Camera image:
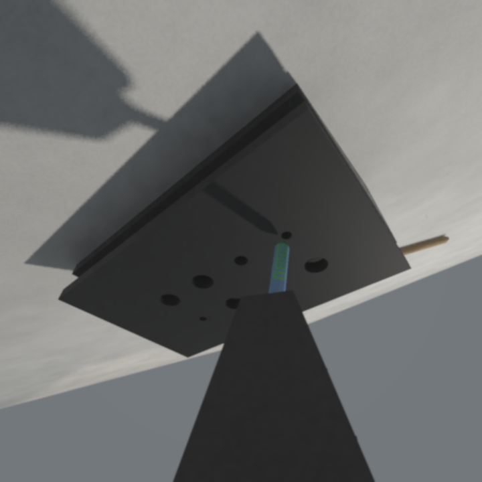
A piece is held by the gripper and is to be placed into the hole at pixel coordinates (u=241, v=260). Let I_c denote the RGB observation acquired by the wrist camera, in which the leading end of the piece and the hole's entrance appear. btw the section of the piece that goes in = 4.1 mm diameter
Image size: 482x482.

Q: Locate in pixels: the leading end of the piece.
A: (282, 241)
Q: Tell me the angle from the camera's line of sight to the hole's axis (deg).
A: 48.3
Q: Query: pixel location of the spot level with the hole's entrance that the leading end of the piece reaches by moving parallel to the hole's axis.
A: (282, 238)
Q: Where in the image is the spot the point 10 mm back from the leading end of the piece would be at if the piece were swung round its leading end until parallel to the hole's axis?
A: (286, 267)
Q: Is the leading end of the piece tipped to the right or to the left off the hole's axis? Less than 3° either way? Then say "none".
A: Right
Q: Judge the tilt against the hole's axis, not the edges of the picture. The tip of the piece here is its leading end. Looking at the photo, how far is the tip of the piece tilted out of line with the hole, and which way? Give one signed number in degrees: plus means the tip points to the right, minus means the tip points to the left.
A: 10.5°
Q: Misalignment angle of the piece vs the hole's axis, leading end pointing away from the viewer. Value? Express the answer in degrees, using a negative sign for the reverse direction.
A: -1.9
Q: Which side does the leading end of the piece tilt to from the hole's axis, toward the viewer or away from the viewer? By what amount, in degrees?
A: 1.9° toward
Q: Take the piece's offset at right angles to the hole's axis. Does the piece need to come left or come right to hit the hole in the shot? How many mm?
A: Left, 13.3 mm
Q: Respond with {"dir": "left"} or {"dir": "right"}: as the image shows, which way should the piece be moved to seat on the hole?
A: {"dir": "left"}
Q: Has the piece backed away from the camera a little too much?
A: No
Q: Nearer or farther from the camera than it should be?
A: nearer
